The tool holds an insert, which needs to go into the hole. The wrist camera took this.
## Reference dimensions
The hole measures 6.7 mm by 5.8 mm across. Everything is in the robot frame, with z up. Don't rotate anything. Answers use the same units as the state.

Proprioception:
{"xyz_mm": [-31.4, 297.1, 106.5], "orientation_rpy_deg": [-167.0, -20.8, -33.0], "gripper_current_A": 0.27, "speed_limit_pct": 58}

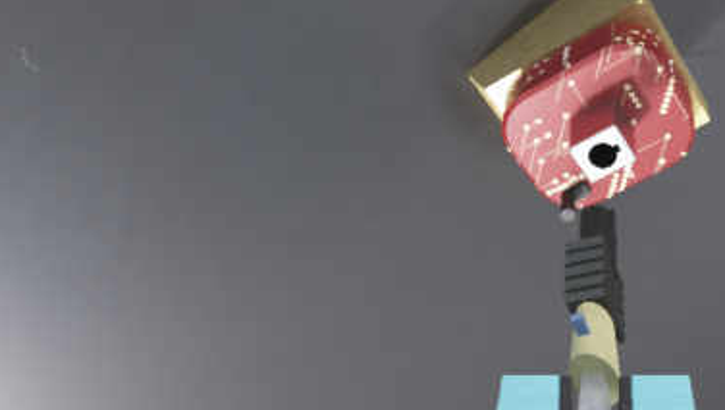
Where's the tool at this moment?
[-31.4, 297.1, 106.5]
